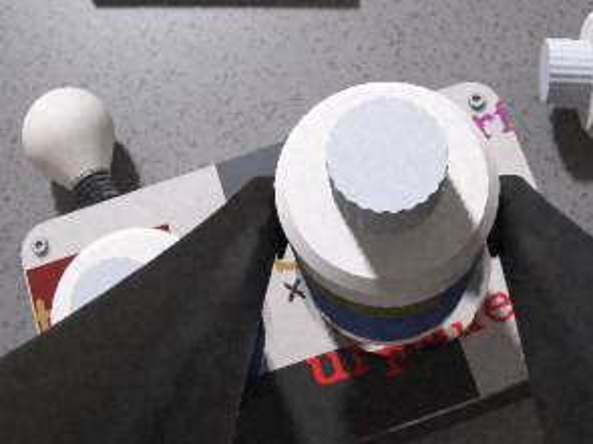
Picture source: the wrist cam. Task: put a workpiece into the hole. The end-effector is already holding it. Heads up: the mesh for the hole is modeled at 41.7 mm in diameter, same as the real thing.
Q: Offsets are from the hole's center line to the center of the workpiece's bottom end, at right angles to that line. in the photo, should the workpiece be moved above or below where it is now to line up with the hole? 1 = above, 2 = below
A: 1
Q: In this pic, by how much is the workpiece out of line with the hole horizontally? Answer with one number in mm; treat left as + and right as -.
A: +2.6 mm
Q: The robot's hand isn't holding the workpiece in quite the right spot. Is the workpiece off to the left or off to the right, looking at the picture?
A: It's off to the left.
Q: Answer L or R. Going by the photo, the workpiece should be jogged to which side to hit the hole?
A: R
